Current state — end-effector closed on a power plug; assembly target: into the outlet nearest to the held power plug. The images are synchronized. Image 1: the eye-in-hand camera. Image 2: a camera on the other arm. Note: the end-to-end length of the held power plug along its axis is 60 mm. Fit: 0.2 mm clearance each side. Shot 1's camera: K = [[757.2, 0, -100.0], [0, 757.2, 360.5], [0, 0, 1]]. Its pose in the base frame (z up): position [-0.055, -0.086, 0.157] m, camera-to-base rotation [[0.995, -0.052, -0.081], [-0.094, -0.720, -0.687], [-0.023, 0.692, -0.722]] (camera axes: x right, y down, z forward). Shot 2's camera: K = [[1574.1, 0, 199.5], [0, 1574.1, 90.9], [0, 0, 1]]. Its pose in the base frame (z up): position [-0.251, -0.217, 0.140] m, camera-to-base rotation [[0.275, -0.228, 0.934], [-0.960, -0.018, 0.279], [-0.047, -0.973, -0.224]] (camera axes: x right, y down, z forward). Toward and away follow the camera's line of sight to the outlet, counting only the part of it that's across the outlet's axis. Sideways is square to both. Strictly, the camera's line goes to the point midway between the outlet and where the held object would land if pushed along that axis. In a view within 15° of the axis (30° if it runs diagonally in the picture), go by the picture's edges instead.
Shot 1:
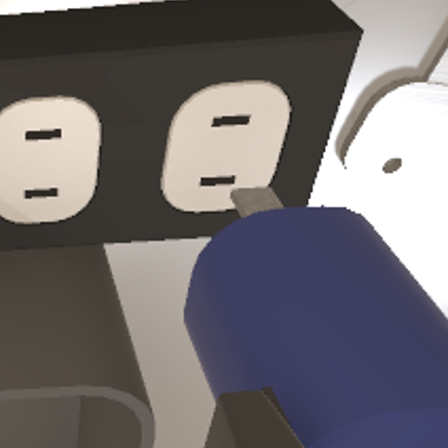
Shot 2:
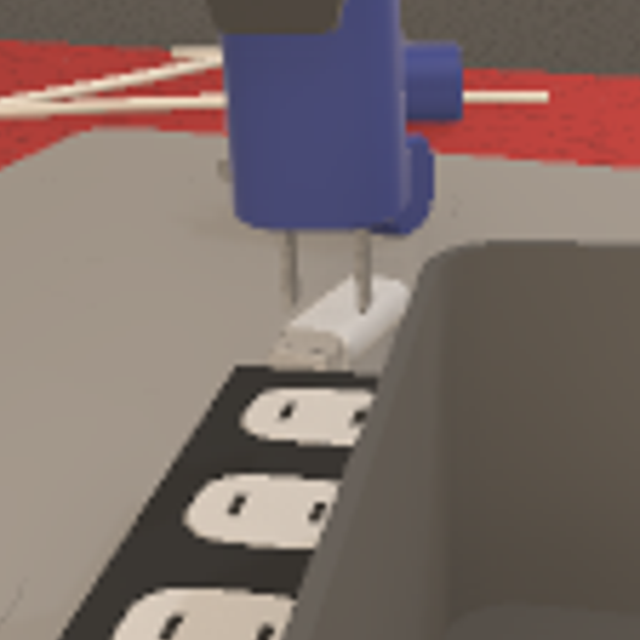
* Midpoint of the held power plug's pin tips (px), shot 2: [328, 306]
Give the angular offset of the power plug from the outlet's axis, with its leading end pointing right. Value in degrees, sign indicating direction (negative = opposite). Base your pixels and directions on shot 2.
2
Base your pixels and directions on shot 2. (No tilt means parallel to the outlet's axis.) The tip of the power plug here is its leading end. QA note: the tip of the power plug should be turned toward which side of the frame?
Left
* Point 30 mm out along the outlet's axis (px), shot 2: [317, 249]
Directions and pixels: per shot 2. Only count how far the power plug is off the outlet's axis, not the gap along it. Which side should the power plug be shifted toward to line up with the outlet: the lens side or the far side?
the far side
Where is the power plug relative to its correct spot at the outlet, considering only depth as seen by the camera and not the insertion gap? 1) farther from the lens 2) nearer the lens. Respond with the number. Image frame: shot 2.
2
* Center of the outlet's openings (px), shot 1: [224, 151]
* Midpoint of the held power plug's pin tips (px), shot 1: [241, 223]
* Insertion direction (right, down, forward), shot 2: [0.05, 0.97, 0.22]
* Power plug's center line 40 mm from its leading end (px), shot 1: [331, 381]
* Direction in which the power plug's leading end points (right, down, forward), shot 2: [0.08, 0.97, 0.22]
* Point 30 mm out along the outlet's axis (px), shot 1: [276, 242]
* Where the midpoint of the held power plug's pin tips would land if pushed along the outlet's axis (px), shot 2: [331, 421]
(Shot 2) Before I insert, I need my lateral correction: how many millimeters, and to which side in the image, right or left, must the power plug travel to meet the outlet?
1.6 mm, left
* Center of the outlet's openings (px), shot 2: [322, 414]
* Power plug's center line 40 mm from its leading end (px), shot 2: [313, 74]
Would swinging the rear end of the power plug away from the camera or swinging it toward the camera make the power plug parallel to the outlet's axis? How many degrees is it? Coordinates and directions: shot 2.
0°
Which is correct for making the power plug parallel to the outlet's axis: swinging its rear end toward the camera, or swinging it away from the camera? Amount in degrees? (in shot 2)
0°
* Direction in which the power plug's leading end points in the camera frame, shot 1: [0.03, -0.67, 0.74]
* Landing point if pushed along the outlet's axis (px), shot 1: [208, 162]
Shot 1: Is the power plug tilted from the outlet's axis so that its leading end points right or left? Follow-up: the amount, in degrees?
Left, 1°
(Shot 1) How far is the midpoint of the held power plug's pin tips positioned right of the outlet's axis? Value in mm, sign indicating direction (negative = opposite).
-3.2
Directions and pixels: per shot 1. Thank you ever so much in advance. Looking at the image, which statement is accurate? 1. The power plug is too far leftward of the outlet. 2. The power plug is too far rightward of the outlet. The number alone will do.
1
